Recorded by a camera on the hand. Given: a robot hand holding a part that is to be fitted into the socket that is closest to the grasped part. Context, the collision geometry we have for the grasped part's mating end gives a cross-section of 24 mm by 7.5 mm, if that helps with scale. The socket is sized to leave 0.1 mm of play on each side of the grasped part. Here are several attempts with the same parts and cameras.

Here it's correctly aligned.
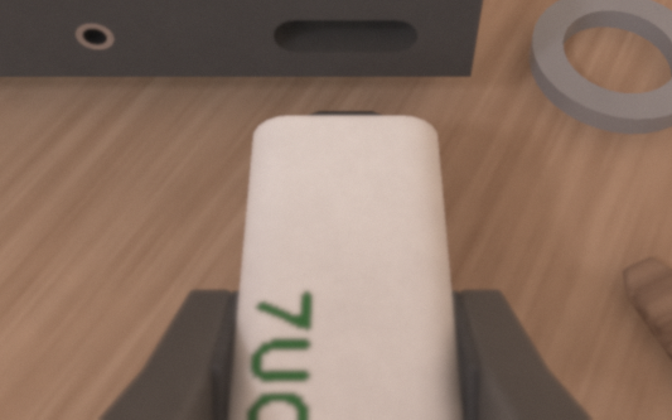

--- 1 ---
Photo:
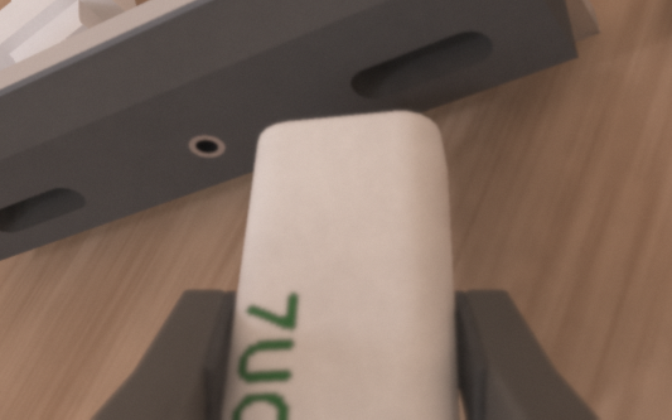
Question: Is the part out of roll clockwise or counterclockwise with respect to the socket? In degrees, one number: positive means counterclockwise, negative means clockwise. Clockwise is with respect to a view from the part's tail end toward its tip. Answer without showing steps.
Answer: -20
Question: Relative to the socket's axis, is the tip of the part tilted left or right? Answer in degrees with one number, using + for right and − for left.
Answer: 1
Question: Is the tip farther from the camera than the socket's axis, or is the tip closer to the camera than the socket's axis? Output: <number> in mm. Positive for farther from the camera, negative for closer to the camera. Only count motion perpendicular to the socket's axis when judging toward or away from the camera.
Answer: 4
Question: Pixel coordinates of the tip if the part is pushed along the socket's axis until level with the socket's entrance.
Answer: (356, 82)

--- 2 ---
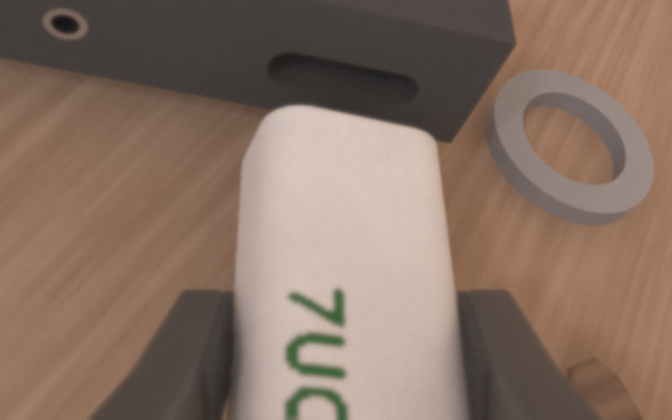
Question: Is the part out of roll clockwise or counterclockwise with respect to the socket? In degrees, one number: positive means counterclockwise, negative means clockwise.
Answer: -4
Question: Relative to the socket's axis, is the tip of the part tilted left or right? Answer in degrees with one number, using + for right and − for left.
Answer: -2
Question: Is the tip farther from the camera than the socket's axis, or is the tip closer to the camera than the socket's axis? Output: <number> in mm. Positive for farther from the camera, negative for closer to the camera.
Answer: 3
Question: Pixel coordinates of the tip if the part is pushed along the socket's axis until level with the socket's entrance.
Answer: (337, 94)

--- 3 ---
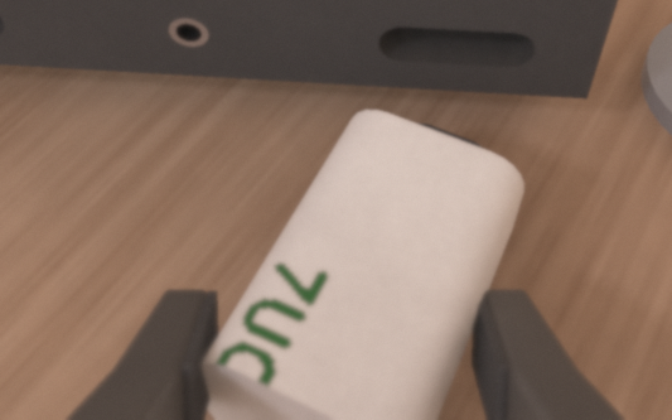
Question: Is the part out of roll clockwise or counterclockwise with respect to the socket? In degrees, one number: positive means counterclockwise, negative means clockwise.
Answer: -1
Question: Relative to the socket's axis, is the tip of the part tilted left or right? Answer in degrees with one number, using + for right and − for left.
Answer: 21
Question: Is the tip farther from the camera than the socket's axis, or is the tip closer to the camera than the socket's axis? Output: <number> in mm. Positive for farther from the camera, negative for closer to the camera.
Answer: 8
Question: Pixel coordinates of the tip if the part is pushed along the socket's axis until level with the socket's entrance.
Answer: (449, 82)
